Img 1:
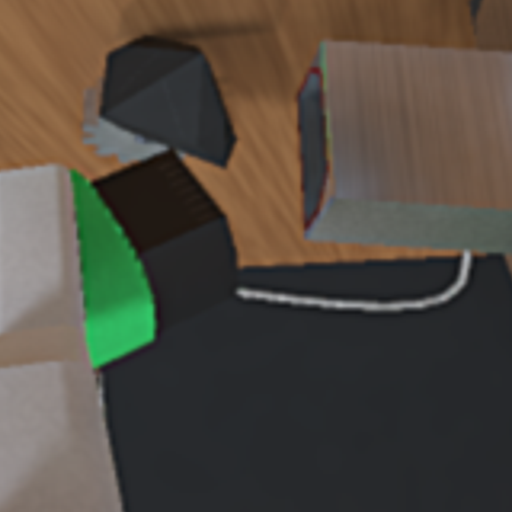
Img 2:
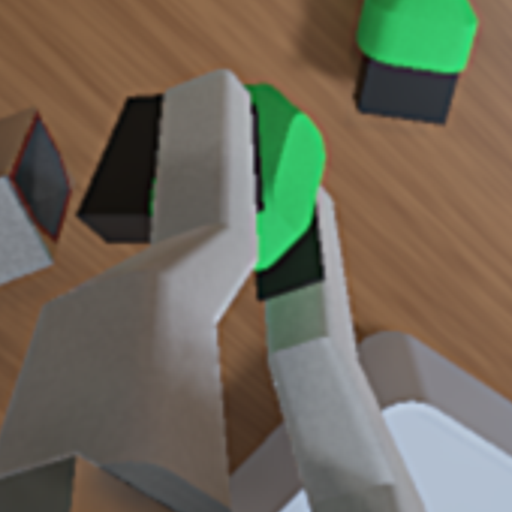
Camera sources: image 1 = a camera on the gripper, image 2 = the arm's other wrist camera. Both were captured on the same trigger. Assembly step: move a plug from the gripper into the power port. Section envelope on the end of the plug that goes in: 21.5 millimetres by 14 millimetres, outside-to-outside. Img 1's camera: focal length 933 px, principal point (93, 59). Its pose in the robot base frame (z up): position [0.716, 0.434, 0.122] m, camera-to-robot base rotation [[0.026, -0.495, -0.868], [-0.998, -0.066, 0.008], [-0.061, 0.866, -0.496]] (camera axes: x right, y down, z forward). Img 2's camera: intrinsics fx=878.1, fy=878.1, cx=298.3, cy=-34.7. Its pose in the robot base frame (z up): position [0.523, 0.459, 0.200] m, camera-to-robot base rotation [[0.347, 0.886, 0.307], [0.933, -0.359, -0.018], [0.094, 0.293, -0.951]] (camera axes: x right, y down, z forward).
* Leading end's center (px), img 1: (200, 211)
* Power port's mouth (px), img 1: (312, 141)
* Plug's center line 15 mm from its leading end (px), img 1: (108, 252)
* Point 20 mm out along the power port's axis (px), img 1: (180, 132)
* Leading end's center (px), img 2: (125, 176)
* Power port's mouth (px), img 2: (44, 179)
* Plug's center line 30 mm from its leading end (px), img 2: (287, 172)
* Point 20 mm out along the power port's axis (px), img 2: (151, 138)
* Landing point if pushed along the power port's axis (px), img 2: (28, 213)
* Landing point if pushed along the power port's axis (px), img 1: (315, 219)
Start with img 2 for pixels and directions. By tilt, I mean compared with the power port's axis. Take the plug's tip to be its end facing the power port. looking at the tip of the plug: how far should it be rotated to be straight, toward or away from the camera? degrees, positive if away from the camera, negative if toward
-25.7°
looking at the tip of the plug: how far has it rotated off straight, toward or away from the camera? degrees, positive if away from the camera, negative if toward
+25.7°
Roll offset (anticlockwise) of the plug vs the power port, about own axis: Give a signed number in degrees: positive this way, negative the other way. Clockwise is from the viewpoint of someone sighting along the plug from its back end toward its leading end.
+22.0
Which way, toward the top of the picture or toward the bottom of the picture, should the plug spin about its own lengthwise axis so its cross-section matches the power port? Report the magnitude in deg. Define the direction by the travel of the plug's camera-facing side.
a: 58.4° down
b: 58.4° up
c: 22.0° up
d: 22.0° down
c
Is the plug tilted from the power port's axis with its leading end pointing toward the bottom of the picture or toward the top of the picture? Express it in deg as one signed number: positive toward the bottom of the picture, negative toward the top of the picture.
-14.5
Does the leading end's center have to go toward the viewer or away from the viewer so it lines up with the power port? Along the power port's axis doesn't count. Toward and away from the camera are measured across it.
Away
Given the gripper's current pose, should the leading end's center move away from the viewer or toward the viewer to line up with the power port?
Away
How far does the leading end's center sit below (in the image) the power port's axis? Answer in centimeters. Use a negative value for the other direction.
+0.44
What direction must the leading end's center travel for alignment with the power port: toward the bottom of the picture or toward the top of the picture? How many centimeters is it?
Up, 0.44 cm
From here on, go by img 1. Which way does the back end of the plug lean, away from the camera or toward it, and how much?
Toward the camera, 14.9 degrees.
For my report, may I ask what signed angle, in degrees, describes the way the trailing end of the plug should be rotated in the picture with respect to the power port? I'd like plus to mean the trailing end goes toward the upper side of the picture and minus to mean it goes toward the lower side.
+25.5°
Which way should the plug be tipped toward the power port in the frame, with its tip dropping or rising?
dropping
